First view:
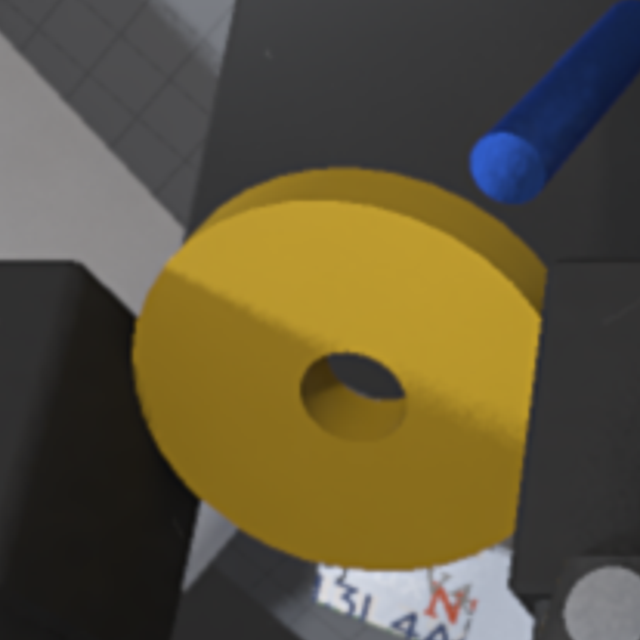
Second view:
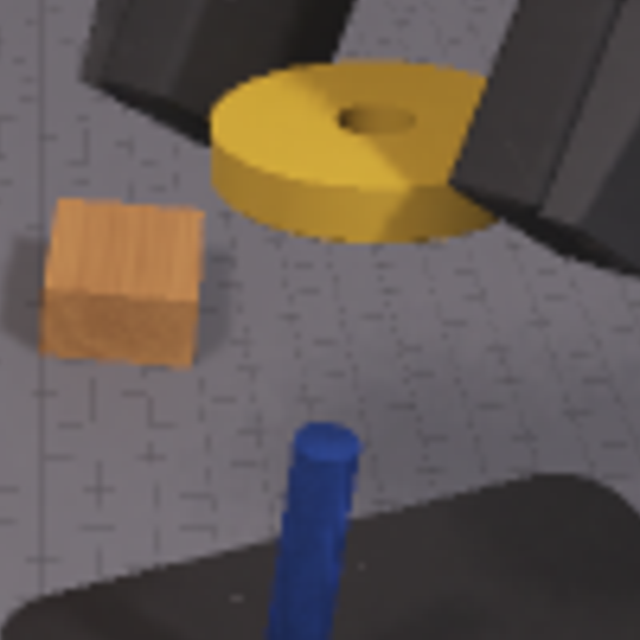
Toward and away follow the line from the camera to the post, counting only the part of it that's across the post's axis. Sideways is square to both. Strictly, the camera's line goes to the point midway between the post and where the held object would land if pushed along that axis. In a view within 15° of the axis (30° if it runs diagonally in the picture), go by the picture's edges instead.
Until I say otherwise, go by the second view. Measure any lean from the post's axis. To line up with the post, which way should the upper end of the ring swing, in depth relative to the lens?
Toward the lens

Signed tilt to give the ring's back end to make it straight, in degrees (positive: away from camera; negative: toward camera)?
-4.1°

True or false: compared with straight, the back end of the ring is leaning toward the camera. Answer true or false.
false

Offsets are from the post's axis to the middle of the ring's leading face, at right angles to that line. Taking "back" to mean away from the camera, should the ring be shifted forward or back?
forward

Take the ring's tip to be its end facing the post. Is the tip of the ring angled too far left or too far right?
Too far right

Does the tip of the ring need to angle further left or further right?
Further left
